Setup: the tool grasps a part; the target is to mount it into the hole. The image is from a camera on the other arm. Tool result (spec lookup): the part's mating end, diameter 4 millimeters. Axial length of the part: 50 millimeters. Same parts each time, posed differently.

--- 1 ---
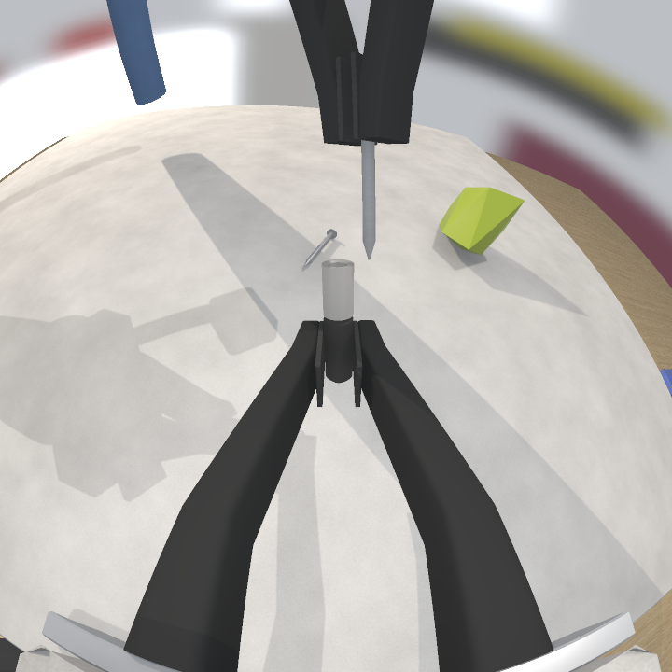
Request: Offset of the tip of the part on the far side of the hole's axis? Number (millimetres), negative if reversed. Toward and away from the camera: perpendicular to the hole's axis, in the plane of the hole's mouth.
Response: -0.7
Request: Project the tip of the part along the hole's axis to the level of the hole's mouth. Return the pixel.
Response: [369, 264]
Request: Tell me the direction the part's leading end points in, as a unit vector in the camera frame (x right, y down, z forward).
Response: [0.03, 0.88, 0.47]

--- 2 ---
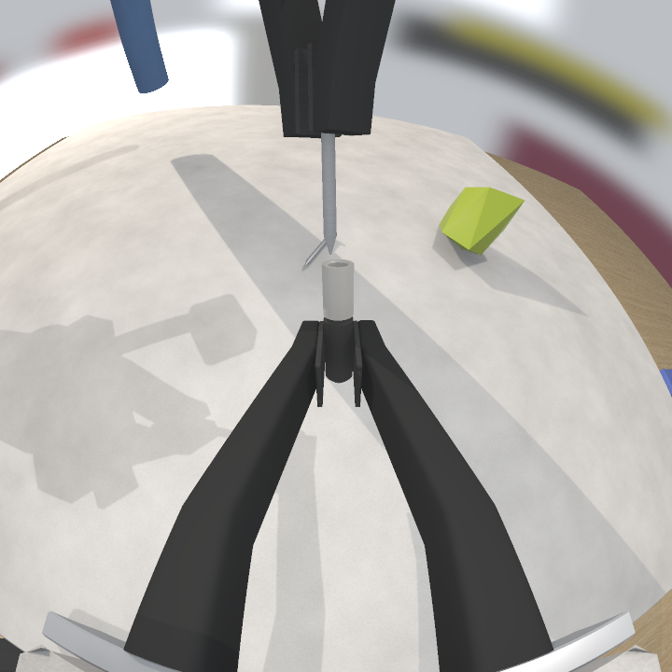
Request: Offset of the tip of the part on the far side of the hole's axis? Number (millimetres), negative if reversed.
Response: -2.4
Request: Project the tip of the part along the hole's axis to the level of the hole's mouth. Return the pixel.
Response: [330, 265]
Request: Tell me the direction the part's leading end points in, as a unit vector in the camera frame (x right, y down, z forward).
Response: [0.02, 0.87, 0.50]

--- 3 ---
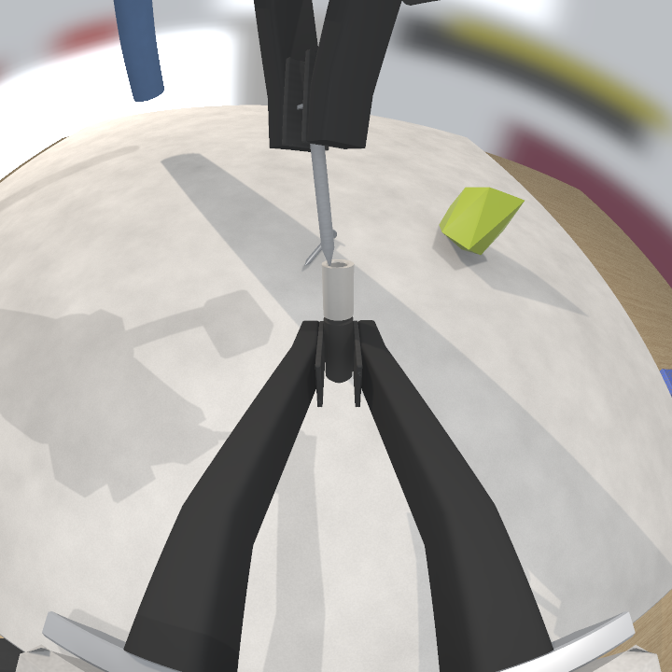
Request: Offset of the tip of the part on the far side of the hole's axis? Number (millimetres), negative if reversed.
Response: -2.5
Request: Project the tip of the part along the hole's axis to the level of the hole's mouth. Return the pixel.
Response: [329, 266]
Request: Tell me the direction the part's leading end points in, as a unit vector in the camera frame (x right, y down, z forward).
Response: [0.09, 0.82, 0.57]

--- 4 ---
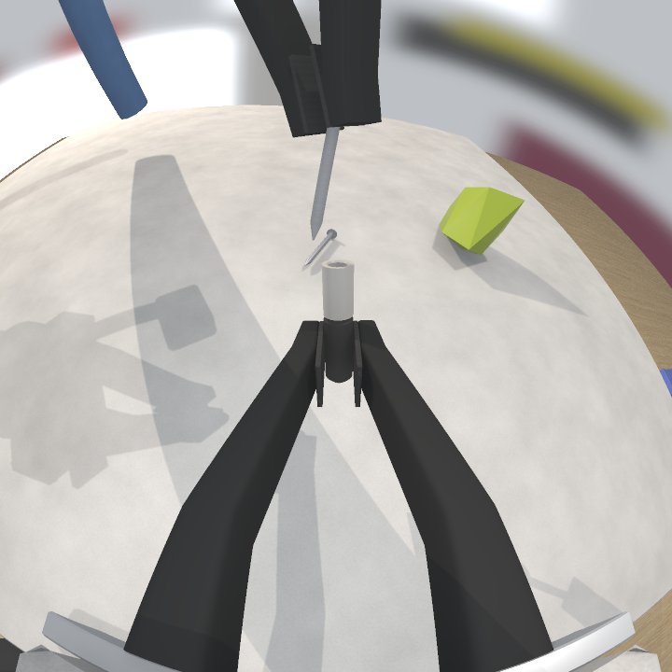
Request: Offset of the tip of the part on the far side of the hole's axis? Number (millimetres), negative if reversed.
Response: +4.8
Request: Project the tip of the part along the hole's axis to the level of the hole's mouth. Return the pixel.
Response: [314, 260]
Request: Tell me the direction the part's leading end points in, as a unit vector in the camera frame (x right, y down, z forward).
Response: [-0.18, 0.88, 0.45]

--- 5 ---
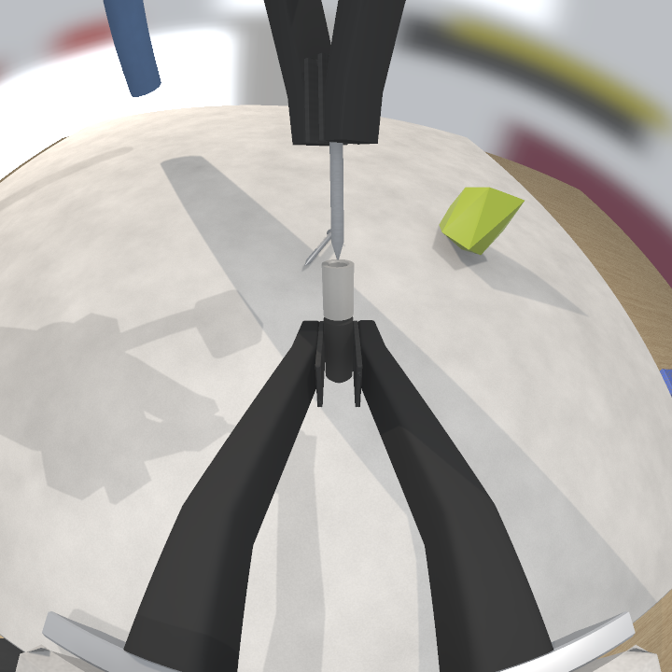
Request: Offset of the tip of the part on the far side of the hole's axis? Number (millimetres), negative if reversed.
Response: 0.0
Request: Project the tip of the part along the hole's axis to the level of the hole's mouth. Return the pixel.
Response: [337, 263]
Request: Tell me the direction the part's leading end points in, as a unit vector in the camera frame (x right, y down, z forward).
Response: [0.01, 0.87, 0.50]

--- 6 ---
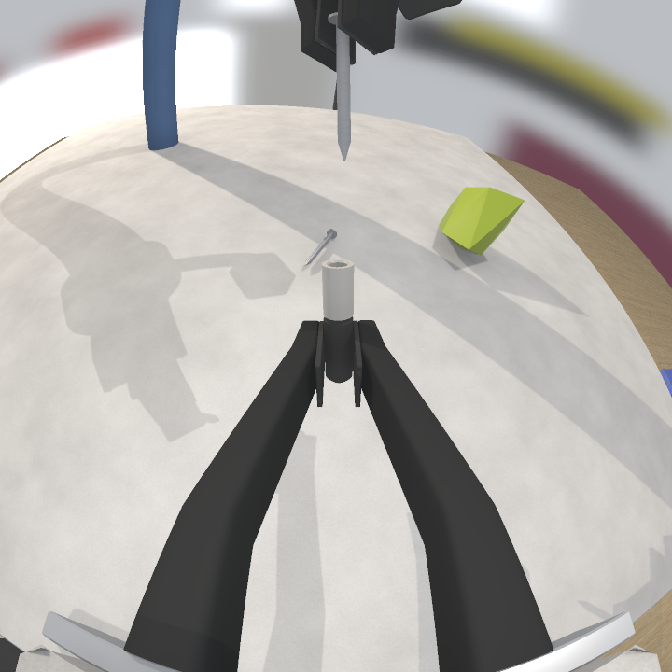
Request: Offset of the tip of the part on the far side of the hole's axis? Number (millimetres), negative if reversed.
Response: +2.6
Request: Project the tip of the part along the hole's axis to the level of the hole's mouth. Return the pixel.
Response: [345, 261]
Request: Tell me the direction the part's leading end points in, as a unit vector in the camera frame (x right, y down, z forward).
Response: [0.01, 0.87, 0.50]

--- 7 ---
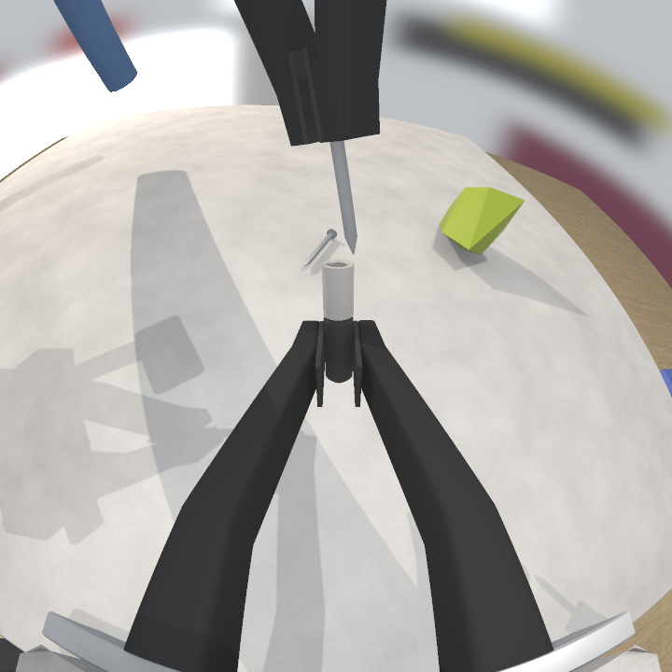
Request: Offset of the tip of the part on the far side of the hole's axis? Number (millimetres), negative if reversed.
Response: +0.9
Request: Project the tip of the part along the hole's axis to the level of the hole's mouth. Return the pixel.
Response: [353, 262]
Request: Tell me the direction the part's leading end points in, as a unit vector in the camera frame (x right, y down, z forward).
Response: [0.15, 0.77, 0.62]

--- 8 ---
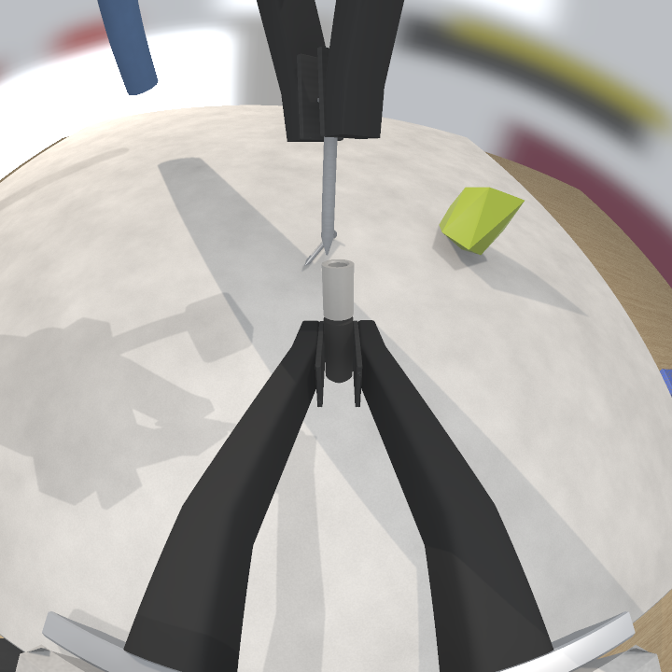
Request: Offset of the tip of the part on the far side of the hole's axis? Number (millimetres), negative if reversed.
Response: +1.1
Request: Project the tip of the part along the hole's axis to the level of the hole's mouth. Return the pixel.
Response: [327, 262]
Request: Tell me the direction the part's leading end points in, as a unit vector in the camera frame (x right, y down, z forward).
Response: [-0.04, 0.85, 0.53]
